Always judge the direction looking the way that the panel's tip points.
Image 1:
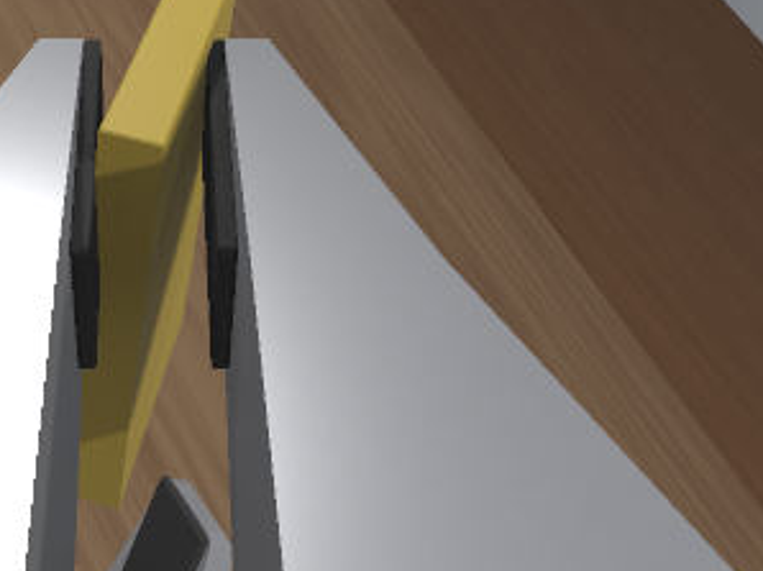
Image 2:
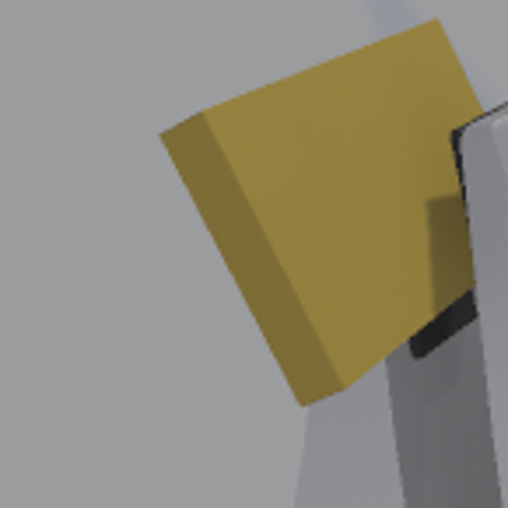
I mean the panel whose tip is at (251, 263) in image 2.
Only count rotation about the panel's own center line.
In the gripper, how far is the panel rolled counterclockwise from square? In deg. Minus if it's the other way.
-15.7
